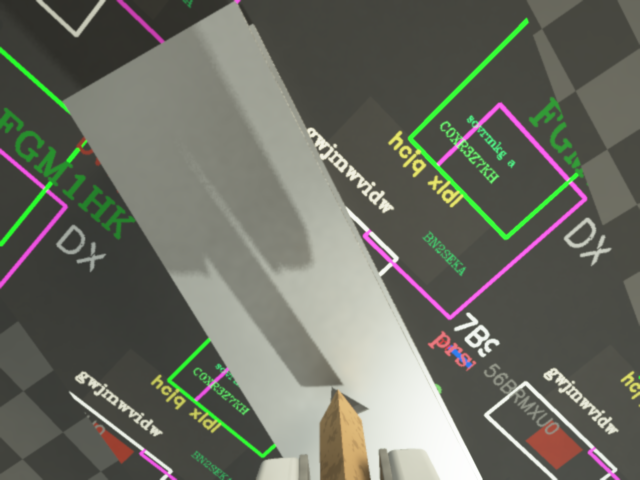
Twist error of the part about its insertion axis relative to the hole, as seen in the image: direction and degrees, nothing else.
clockwise 22°

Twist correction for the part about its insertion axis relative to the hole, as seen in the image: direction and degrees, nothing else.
counterclockwise 22°

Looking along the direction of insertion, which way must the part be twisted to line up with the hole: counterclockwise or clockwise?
counterclockwise

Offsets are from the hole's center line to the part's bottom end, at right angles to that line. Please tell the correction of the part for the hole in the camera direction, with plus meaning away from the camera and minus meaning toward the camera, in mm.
+1.8 mm

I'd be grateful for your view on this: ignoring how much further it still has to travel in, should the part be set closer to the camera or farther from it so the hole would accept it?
farther

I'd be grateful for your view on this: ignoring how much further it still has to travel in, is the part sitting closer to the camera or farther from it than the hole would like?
closer

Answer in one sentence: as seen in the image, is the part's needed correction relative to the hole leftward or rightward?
Its needed correction is rightward.

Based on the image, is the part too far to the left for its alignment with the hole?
Yes
